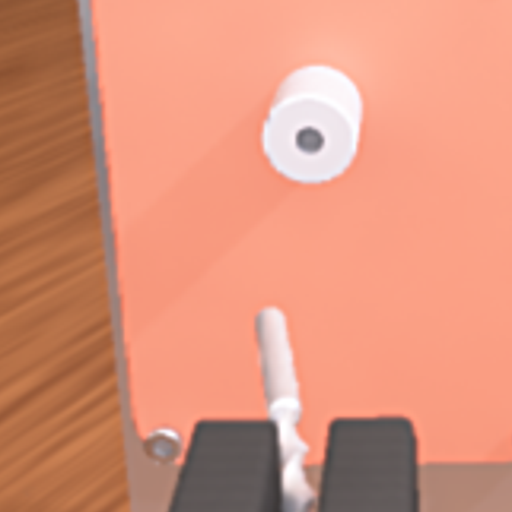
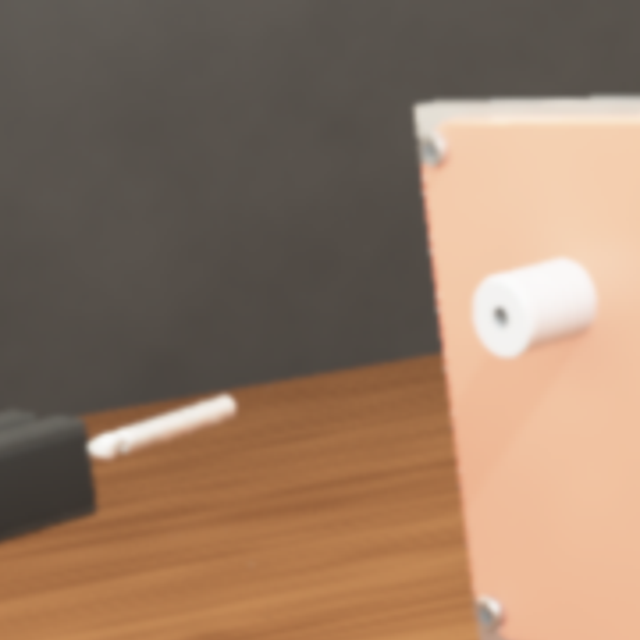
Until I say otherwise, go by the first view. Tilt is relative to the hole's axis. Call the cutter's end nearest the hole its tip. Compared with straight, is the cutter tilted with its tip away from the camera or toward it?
It's tilted with its tip away from the camera.
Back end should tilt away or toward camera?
away
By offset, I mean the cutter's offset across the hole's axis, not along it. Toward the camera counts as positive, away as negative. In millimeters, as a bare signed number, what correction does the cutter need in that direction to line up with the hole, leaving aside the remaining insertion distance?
2.0
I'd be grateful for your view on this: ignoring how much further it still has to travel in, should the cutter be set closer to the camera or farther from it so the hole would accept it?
closer
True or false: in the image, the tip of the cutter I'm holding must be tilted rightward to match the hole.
True
